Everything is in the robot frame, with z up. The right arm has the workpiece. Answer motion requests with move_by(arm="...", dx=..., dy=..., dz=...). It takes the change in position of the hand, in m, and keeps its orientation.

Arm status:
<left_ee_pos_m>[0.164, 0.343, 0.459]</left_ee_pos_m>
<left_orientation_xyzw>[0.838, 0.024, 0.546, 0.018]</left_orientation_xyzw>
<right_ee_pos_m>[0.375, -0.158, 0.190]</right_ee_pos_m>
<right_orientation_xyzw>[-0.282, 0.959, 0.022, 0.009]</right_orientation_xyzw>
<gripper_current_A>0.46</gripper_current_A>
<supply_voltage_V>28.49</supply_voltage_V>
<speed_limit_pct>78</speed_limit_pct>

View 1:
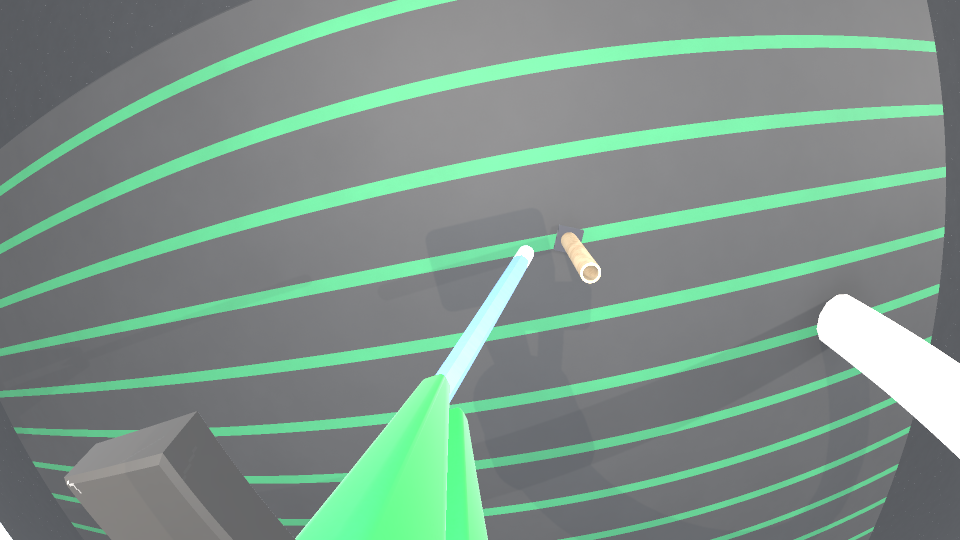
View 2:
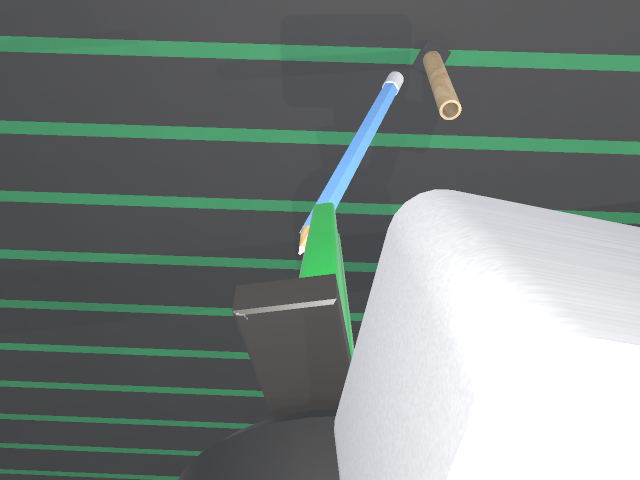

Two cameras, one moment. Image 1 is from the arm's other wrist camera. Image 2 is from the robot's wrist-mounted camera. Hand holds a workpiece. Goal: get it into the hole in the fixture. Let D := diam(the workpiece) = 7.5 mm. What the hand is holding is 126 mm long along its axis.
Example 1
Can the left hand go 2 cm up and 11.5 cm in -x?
move_by(arm="left", dx=-0.115, dy=0.000, dz=0.020)
